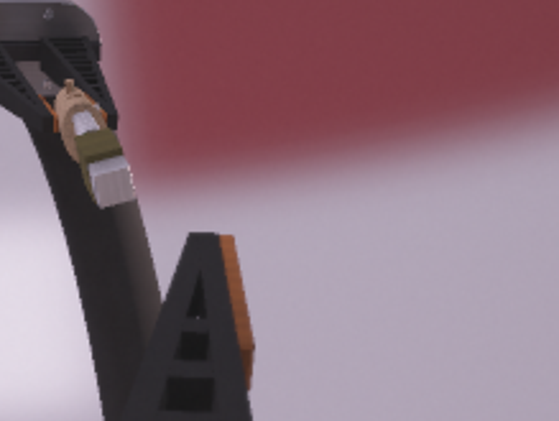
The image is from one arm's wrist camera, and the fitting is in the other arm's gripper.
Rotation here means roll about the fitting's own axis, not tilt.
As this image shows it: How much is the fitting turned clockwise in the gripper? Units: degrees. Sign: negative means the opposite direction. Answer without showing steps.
-15

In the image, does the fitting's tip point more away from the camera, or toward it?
toward
